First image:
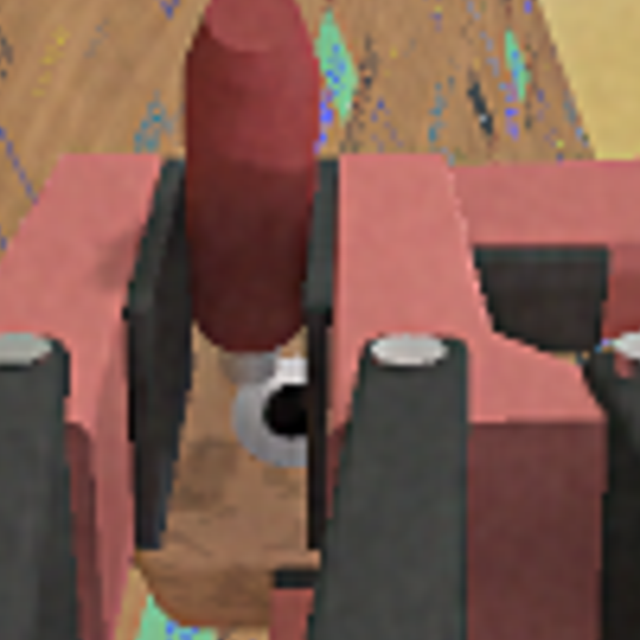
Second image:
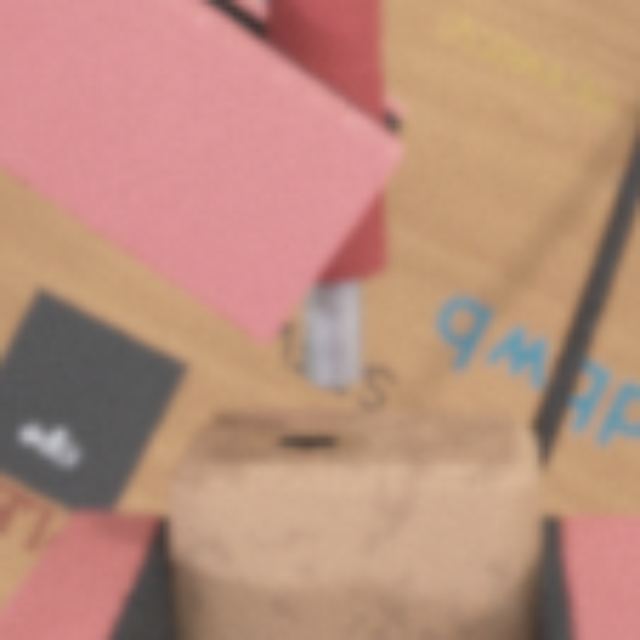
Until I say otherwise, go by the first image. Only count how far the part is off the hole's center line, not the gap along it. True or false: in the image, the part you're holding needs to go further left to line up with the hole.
False

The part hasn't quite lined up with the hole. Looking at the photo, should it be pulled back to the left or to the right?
It should be pulled back to the right.

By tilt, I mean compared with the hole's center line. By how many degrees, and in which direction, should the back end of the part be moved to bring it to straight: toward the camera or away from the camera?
3°, away from the camera

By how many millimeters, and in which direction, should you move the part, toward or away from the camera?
3.2 mm toward the camera

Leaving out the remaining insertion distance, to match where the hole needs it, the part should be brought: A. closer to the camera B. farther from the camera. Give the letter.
A

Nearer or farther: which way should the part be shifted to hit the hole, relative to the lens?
Nearer

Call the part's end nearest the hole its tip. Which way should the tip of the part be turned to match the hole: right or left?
Right

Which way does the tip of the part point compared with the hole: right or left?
Left
